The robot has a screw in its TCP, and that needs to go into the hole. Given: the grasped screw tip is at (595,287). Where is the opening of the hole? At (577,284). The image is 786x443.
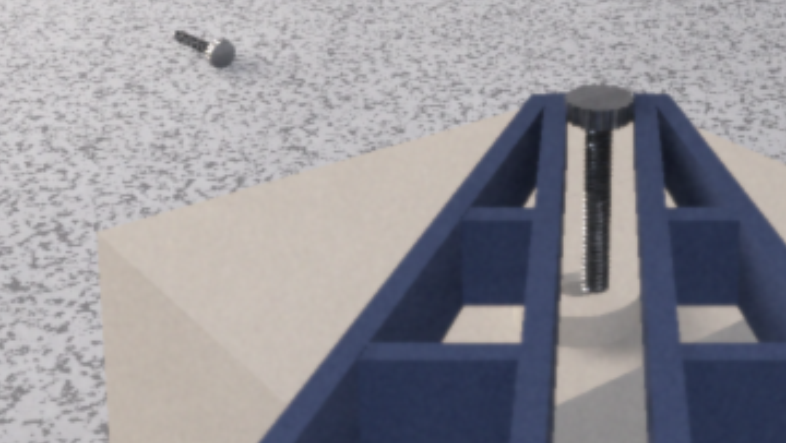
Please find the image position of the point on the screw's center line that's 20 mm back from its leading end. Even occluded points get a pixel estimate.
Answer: (599,109)
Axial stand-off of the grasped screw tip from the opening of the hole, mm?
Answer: 2 mm
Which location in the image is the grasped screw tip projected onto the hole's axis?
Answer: (577,265)
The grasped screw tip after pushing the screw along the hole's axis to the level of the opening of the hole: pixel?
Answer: (595,307)
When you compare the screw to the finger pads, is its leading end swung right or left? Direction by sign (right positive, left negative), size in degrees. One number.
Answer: -1
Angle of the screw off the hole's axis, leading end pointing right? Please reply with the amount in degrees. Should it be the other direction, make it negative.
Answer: -1
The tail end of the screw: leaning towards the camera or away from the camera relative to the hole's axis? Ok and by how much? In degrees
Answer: Towards, 2°
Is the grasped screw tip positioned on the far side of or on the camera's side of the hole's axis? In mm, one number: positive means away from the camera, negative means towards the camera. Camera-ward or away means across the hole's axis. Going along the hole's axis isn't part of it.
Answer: -5
